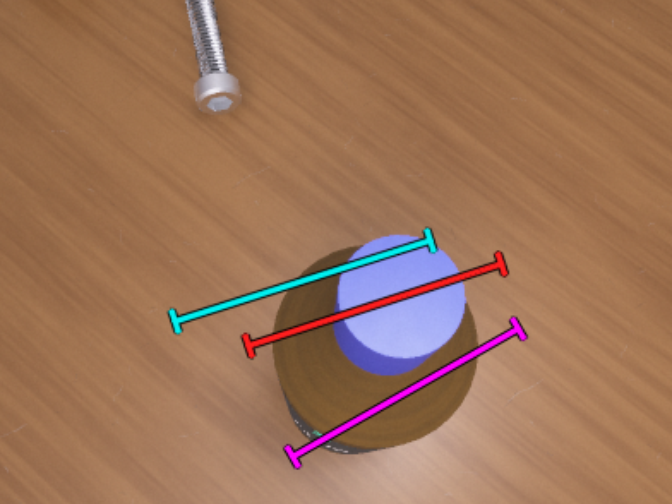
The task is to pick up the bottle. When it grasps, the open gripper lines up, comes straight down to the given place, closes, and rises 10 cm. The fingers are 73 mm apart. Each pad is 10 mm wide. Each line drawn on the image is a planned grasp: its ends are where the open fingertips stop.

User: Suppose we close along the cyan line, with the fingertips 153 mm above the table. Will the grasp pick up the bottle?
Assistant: No.
